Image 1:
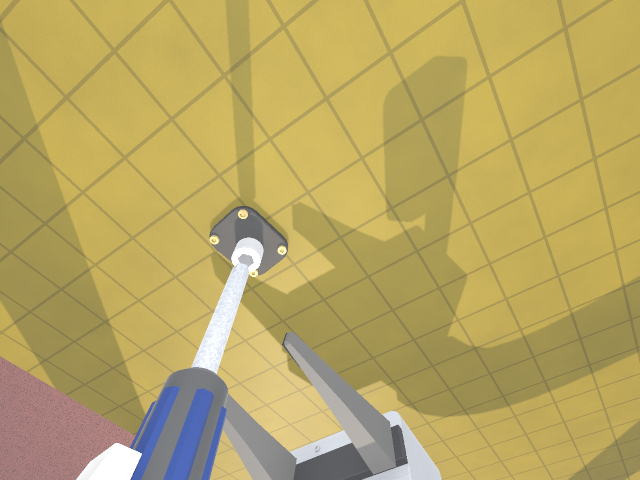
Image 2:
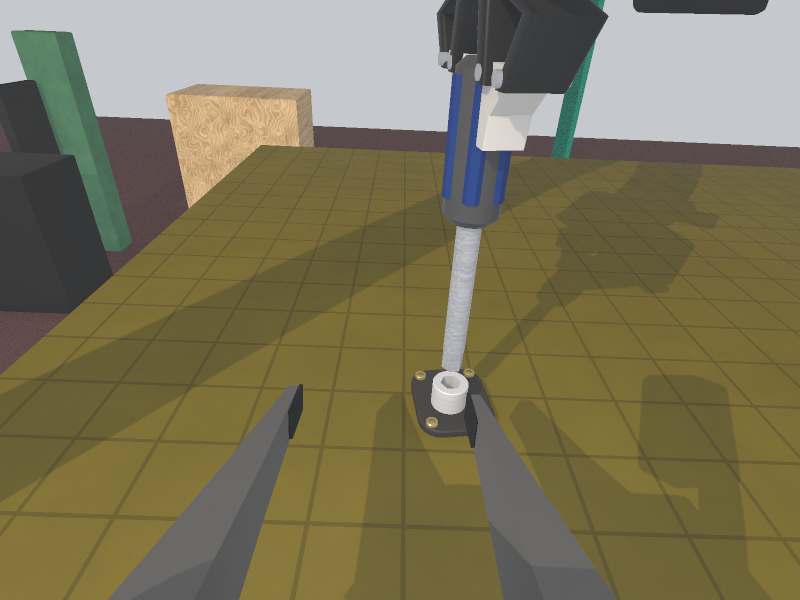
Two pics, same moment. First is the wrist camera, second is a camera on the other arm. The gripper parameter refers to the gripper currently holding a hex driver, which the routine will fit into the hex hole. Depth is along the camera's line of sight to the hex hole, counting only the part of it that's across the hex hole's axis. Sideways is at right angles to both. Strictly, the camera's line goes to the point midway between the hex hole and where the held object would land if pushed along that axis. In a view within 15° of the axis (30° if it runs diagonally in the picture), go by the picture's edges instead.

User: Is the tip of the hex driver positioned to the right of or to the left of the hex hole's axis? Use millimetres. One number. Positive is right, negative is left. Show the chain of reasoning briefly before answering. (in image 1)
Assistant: Tip at (241, 269), hex hole at (245, 260)
Gap along the axis ≈ 9.0 mm
Pushed straight in, it lands at (244, 260)
Its miss has a component of 1.1 px left
Scale that way ≈ 1.75 px/mm
Offset = 1.1 / 1.75 = 0.6 mm
=> -0.6

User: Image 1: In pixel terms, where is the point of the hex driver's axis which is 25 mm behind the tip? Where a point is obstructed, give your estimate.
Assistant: (230, 298)

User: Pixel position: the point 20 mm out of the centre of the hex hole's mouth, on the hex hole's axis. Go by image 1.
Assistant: (238, 280)

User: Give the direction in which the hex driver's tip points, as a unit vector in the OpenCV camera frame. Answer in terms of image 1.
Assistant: [-0.01, -0.48, 0.87]

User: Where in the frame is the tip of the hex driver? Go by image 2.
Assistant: (451, 366)

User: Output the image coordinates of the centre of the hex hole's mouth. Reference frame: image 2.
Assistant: (450, 382)

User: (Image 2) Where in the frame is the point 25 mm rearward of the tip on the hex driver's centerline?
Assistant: (457, 321)

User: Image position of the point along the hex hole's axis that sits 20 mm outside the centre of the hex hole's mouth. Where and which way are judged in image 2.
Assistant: (455, 348)

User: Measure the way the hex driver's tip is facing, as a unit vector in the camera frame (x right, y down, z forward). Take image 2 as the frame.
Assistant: [-0.04, 0.85, 0.52]

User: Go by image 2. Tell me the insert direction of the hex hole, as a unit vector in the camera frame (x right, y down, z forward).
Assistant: [-0.04, 0.85, 0.52]

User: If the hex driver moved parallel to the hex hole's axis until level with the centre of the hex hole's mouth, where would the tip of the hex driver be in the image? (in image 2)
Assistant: (449, 381)
